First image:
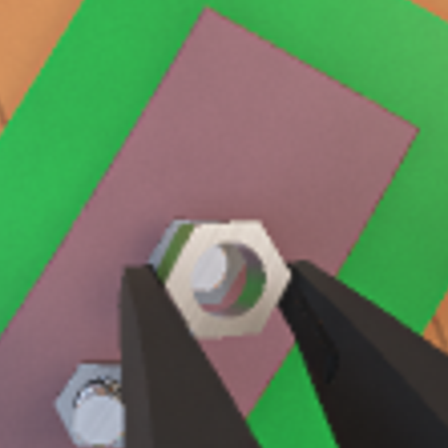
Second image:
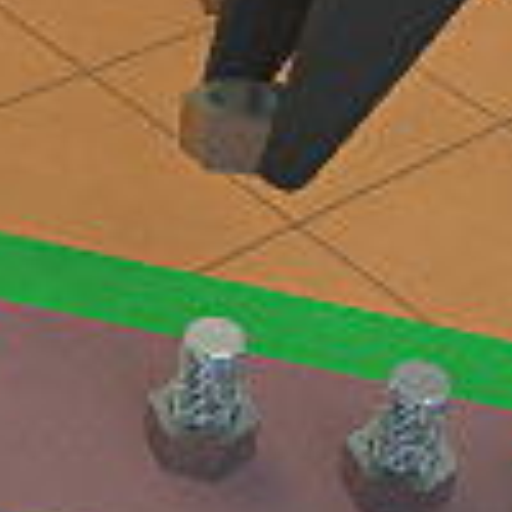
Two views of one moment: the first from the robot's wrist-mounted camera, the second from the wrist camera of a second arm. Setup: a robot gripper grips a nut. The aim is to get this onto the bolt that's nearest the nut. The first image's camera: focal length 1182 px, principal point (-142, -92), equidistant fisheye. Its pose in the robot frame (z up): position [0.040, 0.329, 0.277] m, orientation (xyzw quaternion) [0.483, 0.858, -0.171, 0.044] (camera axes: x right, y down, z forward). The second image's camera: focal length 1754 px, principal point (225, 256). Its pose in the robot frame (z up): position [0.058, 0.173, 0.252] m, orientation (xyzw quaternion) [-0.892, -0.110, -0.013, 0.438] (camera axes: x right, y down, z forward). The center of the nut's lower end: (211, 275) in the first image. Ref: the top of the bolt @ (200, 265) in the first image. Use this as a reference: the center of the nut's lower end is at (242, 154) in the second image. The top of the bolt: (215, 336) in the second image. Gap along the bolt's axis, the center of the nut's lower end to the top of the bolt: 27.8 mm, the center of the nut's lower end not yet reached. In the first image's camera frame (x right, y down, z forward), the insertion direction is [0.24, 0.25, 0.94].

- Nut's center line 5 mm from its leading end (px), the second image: (245, 113)

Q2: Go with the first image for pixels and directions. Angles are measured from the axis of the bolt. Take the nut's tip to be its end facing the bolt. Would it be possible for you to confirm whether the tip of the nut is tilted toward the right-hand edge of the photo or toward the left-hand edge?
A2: It is tilted toward the left-hand edge.

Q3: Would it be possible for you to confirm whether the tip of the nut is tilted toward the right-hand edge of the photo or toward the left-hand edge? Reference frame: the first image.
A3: It is tilted toward the left-hand edge.
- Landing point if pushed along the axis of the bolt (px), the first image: (201, 264)
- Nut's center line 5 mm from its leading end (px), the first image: (224, 278)
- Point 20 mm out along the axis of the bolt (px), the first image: (207, 272)
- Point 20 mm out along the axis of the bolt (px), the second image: (235, 208)
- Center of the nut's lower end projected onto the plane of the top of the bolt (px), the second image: (214, 335)
